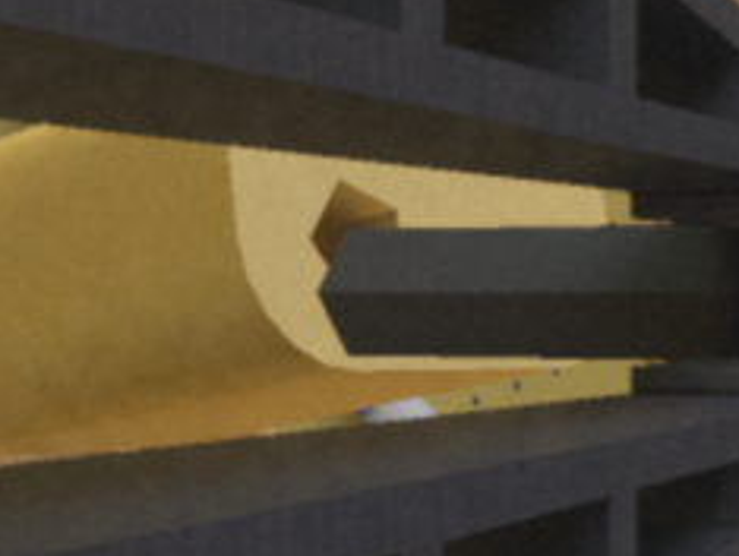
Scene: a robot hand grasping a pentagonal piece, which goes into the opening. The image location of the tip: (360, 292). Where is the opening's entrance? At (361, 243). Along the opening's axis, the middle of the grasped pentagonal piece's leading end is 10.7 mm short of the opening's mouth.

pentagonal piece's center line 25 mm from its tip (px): (679, 292)
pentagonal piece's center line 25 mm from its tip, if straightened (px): (649, 219)
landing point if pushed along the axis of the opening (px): (252, 319)
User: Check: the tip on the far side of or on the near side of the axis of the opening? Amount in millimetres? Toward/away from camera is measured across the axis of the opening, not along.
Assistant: near side, 12.9 mm
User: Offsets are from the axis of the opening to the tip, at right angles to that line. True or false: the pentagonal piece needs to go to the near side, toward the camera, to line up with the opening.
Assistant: False
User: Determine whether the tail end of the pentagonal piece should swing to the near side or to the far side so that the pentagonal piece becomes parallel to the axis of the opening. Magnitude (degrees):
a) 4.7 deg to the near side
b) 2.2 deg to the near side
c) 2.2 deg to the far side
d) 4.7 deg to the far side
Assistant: a
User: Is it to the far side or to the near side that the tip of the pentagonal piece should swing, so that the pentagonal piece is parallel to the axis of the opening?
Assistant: far side
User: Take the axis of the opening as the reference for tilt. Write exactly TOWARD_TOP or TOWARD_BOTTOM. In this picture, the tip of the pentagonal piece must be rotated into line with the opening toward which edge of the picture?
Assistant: TOWARD_BOTTOM
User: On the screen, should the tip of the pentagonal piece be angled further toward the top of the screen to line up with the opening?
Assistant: No
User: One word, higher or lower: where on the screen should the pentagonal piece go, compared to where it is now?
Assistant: higher
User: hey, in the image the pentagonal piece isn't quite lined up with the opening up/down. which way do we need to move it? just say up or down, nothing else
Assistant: up
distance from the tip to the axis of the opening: 13.4 mm
